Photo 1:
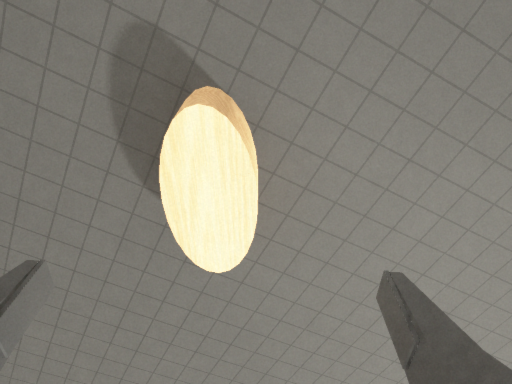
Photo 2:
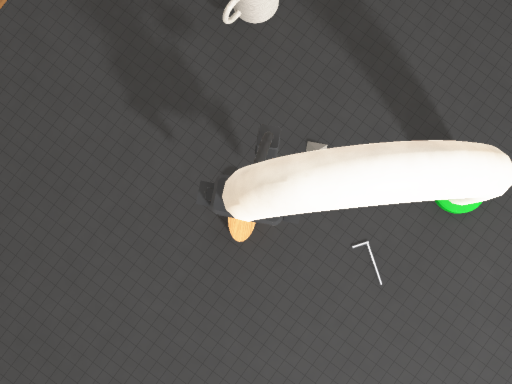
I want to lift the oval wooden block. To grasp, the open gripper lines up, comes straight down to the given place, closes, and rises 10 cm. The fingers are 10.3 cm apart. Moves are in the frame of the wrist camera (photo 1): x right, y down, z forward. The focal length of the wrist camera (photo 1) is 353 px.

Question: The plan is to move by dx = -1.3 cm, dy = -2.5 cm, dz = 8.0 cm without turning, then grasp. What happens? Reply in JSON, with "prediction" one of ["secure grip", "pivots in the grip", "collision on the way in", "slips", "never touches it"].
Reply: {"prediction": "secure grip"}
